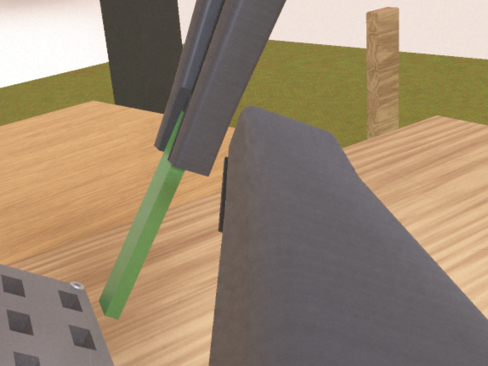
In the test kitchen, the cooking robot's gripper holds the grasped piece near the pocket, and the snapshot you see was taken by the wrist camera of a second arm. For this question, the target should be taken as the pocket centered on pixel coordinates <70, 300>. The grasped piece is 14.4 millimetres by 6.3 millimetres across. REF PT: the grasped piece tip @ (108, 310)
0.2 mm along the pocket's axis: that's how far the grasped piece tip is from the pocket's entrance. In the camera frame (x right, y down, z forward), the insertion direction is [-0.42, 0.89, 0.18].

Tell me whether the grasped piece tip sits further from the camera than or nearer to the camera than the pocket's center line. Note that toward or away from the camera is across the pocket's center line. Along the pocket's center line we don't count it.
Further

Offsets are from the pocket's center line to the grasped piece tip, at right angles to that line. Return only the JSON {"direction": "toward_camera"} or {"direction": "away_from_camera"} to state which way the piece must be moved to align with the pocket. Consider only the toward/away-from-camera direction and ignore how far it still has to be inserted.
{"direction": "toward_camera"}

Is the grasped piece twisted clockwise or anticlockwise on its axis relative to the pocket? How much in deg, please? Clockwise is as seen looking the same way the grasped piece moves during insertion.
0 degrees

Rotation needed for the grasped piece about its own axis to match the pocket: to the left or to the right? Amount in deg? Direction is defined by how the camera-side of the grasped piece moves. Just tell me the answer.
0 degrees

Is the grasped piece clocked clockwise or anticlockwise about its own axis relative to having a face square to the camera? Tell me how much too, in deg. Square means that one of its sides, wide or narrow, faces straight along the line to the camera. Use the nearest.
Anticlockwise, 20 degrees
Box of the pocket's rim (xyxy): [57, 289, 83, 312]
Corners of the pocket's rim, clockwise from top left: (57, 289), (77, 294), (83, 312), (62, 307)
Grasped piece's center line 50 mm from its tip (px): (154, 205)
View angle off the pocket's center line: 69 degrees
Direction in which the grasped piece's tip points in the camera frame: [-0.42, 0.89, 0.18]
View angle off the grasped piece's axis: 69 degrees
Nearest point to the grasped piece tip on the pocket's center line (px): (70, 300)
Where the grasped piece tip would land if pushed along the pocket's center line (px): (108, 310)
